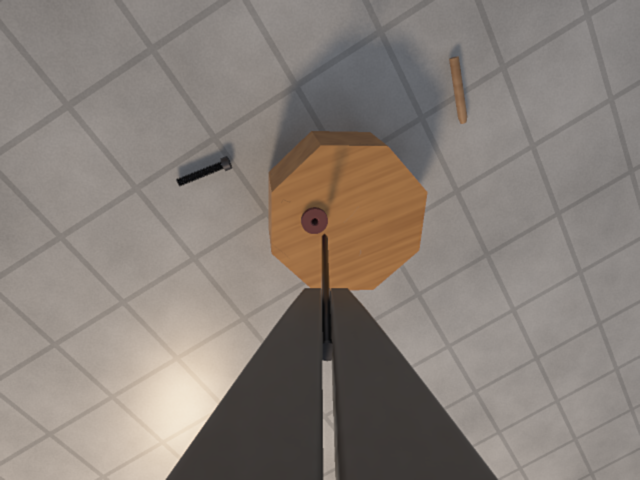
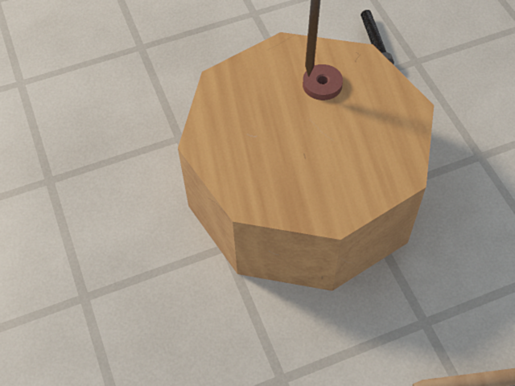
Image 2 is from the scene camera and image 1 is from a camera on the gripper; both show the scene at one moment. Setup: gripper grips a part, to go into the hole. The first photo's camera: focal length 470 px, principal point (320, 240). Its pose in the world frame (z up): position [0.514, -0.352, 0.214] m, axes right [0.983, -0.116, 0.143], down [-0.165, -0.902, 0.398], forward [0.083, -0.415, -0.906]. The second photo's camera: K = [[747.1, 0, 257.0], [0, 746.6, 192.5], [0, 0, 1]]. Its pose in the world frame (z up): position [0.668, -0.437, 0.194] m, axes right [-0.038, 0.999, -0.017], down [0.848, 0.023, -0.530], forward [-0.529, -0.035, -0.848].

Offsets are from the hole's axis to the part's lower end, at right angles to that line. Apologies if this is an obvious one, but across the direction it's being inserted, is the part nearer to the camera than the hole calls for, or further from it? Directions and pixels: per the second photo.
nearer
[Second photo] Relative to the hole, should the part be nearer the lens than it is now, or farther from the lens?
Farther
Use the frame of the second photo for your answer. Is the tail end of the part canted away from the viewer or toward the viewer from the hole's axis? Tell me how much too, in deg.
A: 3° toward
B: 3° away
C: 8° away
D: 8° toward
C
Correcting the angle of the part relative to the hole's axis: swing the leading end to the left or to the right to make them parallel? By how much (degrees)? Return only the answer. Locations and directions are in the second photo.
Right, 1°
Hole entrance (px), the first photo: (314, 221)
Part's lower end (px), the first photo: (324, 233)
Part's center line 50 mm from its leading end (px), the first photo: (325, 293)
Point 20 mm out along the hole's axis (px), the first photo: (321, 241)
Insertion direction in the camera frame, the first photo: [-0.14, -0.40, 0.91]
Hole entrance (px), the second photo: (322, 79)
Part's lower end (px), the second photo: (308, 76)
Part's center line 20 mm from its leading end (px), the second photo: (314, 16)
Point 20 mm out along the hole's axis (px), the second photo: (327, 28)
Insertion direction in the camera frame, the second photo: [0.02, 0.53, 0.85]
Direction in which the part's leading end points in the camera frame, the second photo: [-0.02, 0.64, 0.77]
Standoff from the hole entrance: 4 mm
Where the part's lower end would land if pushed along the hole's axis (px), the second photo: (307, 86)
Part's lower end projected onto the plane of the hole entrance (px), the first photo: (322, 229)
